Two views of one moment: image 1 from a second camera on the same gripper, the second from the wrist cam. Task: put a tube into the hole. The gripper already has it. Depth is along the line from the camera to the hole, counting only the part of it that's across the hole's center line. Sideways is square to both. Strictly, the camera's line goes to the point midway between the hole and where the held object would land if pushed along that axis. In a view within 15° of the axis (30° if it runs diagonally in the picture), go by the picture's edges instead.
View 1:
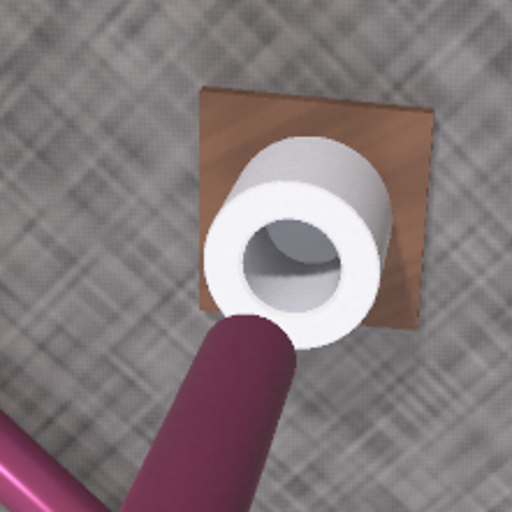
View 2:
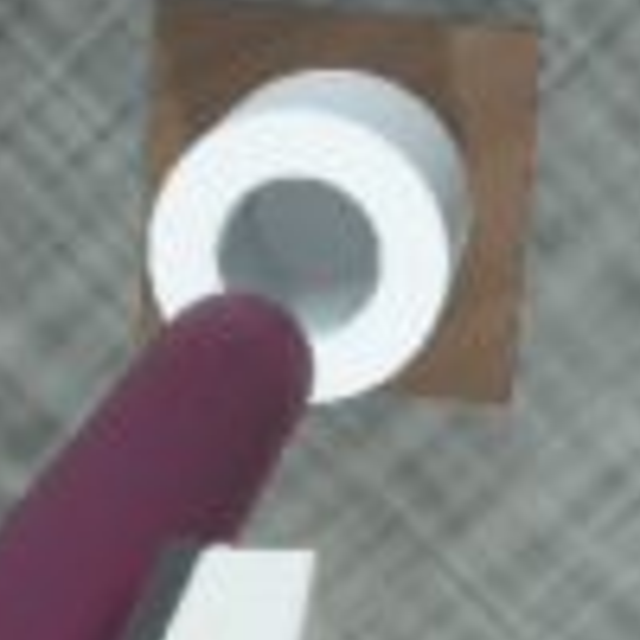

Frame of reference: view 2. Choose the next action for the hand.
It's lined up and straight, so push it straight in.
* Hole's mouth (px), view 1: (291, 268)
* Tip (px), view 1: (248, 358)
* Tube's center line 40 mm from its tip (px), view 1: (191, 499)
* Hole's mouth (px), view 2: (297, 258)
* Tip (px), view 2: (234, 369)
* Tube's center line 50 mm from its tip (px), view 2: (95, 575)
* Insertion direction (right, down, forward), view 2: [0.02, -0.28, 0.96]
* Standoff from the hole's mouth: 38.4 mm
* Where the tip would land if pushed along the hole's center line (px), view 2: (303, 267)
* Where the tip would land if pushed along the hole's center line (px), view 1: (287, 263)
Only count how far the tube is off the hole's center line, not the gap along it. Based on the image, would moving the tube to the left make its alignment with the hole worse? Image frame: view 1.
Yes
